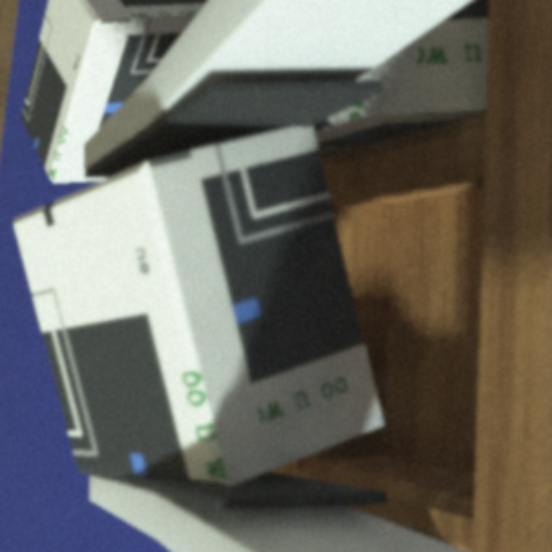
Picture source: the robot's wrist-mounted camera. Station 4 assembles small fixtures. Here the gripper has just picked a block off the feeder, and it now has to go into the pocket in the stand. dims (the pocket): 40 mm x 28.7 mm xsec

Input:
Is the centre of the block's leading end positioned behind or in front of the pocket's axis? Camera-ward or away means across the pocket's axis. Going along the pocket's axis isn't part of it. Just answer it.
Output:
Behind

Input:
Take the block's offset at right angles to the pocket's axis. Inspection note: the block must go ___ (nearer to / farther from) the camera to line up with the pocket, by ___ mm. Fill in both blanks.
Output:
Nearer to, 1.8 mm

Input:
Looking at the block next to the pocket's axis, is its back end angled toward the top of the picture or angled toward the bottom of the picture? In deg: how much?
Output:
11° down

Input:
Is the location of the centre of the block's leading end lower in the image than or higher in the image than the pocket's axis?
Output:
Higher

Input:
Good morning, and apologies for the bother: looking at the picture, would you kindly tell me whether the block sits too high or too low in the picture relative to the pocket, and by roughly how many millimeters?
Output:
Too high, by 7.9 mm

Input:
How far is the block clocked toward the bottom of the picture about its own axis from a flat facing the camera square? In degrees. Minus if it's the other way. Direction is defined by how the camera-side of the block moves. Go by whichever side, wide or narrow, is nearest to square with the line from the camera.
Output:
6

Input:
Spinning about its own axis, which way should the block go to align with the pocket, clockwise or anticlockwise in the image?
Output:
It should go clockwise.

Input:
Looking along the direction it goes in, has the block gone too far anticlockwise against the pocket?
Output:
Yes

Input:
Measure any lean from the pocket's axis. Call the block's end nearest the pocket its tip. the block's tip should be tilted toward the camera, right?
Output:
yes

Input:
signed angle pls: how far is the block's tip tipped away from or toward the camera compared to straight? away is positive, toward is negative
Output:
+15°

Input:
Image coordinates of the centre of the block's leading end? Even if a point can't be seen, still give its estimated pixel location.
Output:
(260, 290)

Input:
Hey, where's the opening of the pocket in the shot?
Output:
(375, 339)

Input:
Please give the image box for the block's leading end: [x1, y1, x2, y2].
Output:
[161, 129, 380, 417]

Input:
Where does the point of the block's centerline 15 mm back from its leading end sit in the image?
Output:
(177, 316)

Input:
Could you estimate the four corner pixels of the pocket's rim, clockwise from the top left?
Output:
(307, 208), (469, 177), (460, 500), (305, 460)

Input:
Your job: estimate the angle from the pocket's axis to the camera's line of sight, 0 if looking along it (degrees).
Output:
51

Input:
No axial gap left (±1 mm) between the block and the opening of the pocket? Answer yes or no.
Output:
No

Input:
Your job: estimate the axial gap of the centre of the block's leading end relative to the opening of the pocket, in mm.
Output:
15.5

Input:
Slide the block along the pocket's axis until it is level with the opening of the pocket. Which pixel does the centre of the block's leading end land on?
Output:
(365, 284)
